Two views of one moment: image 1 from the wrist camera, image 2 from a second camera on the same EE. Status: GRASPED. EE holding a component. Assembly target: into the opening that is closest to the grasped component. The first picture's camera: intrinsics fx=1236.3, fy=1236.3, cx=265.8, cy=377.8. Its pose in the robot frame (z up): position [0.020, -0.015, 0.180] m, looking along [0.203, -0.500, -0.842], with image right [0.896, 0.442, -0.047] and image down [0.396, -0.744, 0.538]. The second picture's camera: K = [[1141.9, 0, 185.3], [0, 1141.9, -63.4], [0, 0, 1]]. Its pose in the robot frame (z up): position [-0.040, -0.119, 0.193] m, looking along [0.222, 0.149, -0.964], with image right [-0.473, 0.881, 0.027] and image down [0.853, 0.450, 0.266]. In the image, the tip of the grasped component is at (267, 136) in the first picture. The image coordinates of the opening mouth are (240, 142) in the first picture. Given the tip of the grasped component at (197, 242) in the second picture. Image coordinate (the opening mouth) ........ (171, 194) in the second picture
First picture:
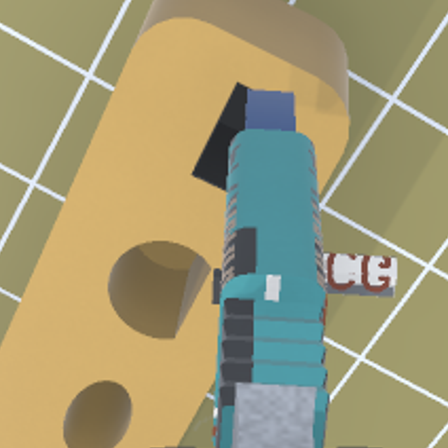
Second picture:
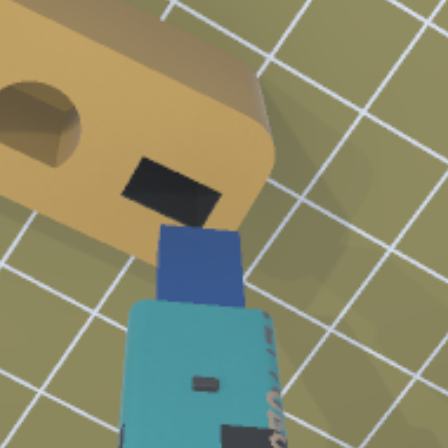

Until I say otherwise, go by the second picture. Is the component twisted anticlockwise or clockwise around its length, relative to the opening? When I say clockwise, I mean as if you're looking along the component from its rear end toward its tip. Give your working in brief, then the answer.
Across its tip, its midline runs from (160, 239) to (235, 246)
Matched to the opening, that would run from (164, 227) to (230, 258)
So it's rolled about 22° anticlockwise
Answer: anticlockwise
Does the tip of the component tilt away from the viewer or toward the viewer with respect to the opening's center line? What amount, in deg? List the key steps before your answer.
Tip at (197, 242)
30 mm back along its center line: (200, 371)
If it were straight, that would be at (206, 362)
The difference has a component of 8.9 px away from the viewer
At about 6.57 px/mm, that's 8.9 / 6.57 = 1.4 mm
Its rear end leans asin(1.4 / 30) = 3° that way, so its tip points toward the viewer
Answer: 3° toward
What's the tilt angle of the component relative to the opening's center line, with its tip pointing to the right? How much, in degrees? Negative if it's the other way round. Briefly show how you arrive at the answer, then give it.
Tip at (197, 242)
30 mm back along its center line: (200, 371)
If it were straight, that would be at (206, 362)
The difference has a component of 6.7 px to the left
At about 7.61 px/mm, that's 6.7 / 7.61 = 0.9 mm
Its rear end leans asin(0.9 / 30) = 2° that way, so its tip points to the right
Answer: 2
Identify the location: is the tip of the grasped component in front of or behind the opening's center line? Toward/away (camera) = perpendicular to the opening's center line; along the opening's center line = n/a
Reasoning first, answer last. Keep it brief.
The second picture: tip at (197, 242), opening at (171, 194)
The first picture: tip at (267, 136), opening at (240, 142)
Let g be the gap along the axis, d the offset away from the second picture's camera, and s the offset to the right in the second picture
s ≈ 3.8 mm
In the second picture it looks 7.5 mm out along the axis: 0.47 g + 0.88 d - 0.02 s = 7.5
In the first picture it looks 3.2 mm across the axis (right is positive): 0.97 d - 0.25 s = 3.2
Solving: g = 8.1 mm, d = 4.3 mm
Answer: behind
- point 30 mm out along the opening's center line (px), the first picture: (222, 242)
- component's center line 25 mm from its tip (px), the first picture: (267, 227)
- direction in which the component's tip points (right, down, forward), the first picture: [0.00, -0.56, 0.83]
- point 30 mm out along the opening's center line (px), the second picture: (174, 300)
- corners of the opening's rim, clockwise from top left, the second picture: (143, 157), (220, 194), (198, 230), (122, 194)
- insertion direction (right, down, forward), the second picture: [-0.03, -0.27, 0.96]
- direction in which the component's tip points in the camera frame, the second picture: [0.00, -0.31, 0.95]
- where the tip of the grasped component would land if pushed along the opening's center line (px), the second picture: (196, 216)
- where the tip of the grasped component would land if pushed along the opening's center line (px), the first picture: (270, 113)
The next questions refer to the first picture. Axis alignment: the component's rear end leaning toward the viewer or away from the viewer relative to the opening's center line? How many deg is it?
1° away
